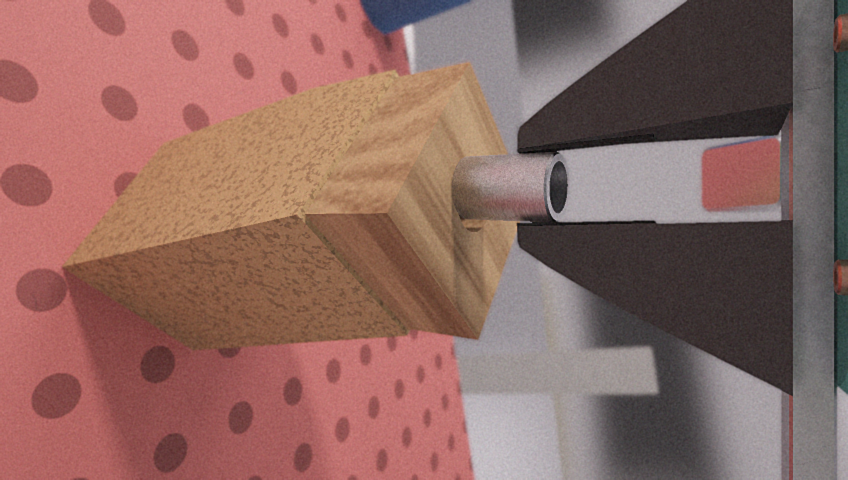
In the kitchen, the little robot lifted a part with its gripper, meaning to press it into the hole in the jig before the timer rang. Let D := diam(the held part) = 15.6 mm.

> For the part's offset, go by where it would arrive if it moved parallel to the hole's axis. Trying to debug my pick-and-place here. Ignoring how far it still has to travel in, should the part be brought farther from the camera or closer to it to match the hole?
Farther

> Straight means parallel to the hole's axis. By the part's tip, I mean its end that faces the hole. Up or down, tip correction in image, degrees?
Down 2°

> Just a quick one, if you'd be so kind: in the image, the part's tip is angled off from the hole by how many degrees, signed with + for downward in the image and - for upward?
-2°

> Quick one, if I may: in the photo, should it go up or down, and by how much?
Down, 2 mm

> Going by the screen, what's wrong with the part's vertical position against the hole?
It's high
